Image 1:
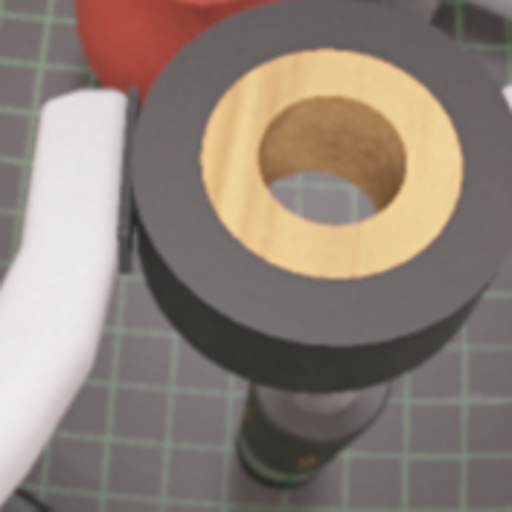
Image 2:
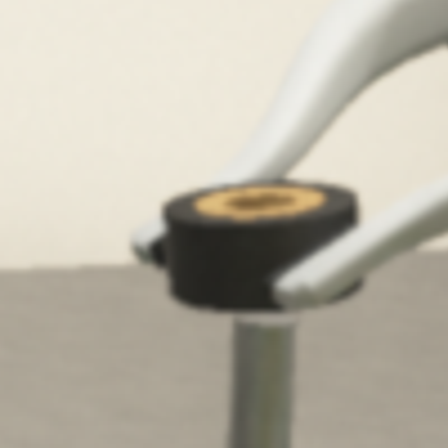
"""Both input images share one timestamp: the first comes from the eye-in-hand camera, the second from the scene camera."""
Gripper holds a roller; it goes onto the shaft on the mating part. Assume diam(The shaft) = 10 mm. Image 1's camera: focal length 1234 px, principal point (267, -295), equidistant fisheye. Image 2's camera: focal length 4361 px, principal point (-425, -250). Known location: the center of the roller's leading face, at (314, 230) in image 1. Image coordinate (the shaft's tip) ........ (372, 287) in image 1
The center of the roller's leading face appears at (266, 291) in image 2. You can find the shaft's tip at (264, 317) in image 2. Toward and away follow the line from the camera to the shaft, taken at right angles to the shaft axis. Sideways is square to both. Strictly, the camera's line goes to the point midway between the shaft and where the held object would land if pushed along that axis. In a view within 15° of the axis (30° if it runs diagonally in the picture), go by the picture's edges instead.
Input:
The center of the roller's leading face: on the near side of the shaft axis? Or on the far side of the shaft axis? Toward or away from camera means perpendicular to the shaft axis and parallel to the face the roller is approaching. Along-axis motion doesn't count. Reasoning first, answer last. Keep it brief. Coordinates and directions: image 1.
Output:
Image 1: lower end at (314, 230), shaft at (372, 287)
Image 2: lower end at (266, 291), shaft at (264, 317)
Let g be the gap along the axis, d the offset away from image 1's camera, and s the offset to the right in image 1
s ≈ -6.5 mm
In image 1 it looks 2.1 mm out along the axis: 0.26 g + 0.96 d + 0.11 s = 2.1
In image 2 it looks 4.1 mm out along the axis: 0.98 g - 0.04 d + 0.18 s = 4.1
Solving: g = 5.4 mm, d = 1.5 mm
=> far side

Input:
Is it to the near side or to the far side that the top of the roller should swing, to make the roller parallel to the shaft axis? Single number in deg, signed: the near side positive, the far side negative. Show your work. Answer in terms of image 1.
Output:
Lower end at (314, 230)
10 mm back along its center line: (327, 181)
If it were straight, that would be at (324, 196)
The difference has a component of 15.3 px to the far side
At about 11.96 px/mm, that's 15.3 / 11.96 = 1.3 mm
Its top leans asin(1.3 / 10) = 7° that way, so its lower end points to the near side
=> 7
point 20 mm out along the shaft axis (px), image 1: (405, 227)
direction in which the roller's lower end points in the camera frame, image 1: [-0.07, 0.74, 0.67]
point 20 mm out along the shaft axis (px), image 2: (270, 190)
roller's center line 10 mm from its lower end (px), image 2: (261, 227)
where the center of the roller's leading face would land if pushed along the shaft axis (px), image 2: (264, 326)
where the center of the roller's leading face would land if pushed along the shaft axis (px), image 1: (309, 246)

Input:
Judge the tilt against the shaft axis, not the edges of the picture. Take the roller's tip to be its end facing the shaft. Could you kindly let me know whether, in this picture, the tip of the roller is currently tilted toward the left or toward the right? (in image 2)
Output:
The tip is tilted toward the right.
